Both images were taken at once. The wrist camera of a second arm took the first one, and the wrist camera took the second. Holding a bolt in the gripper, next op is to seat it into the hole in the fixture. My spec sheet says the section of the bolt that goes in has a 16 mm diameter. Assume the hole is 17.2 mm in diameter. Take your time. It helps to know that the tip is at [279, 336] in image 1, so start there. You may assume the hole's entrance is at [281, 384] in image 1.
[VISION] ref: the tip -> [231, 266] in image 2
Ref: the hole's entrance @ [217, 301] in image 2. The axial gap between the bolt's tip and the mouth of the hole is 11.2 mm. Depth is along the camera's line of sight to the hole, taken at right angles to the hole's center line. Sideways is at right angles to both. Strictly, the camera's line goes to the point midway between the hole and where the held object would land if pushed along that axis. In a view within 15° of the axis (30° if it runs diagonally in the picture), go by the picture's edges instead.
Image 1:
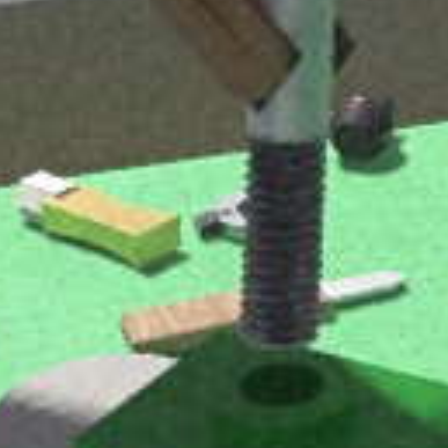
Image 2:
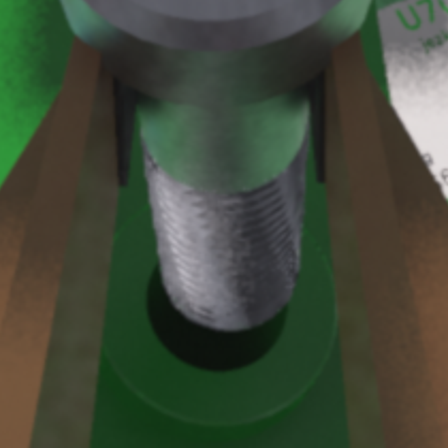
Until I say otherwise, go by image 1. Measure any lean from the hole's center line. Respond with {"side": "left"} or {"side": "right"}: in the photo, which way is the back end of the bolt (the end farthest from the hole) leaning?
{"side": "right"}
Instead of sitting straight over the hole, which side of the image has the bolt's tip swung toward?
Left
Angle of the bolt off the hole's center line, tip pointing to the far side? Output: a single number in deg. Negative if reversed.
-7
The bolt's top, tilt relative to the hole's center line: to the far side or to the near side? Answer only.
far side
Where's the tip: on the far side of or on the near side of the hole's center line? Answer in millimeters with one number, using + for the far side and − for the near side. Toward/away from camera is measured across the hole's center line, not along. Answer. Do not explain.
0
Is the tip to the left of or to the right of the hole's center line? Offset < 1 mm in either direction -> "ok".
ok
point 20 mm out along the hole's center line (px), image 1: [275, 295]
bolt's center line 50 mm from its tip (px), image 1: [289, 84]
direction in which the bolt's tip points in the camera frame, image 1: [-0.05, 0.97, 0.23]
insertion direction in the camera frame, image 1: [0.03, 0.93, 0.36]
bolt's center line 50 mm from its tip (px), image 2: [221, 73]
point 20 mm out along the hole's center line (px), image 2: [241, 242]
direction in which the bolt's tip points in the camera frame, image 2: [0.00, 0.49, 0.87]
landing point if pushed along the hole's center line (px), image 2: [218, 297]
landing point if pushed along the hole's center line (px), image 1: [282, 385]
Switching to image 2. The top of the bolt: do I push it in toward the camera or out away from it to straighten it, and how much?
Out away from the camera, 3 degrees
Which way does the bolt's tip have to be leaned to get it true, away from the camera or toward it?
Toward
